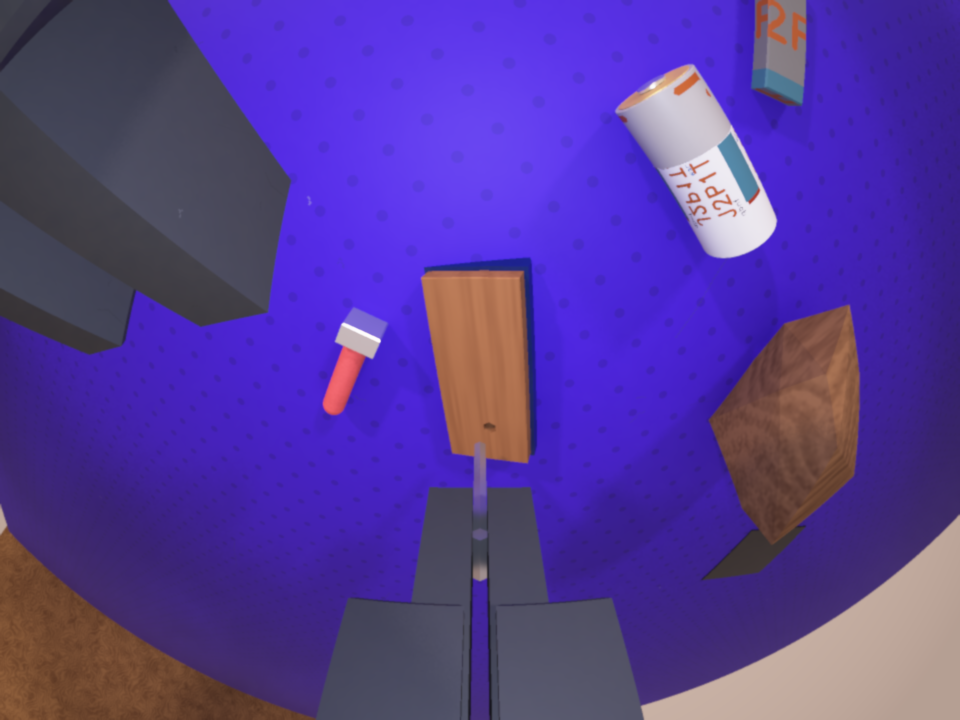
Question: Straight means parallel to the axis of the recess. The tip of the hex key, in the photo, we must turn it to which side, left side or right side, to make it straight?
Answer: right

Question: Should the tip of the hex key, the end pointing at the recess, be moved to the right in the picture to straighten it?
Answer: Yes

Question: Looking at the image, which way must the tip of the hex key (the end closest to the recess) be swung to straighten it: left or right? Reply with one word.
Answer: right

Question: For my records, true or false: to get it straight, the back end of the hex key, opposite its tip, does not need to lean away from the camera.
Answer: False

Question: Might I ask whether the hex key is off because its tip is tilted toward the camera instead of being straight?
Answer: No

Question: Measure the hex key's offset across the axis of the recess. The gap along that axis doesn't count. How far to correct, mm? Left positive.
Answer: -0.6 mm

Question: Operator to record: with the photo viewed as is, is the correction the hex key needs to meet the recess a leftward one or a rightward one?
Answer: Rightward

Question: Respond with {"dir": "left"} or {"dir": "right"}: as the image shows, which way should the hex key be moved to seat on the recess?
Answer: {"dir": "right"}

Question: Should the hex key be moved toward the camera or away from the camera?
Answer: toward the camera

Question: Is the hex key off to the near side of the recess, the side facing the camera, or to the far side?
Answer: far

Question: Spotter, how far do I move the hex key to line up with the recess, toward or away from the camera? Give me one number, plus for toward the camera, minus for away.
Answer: +1.2 mm
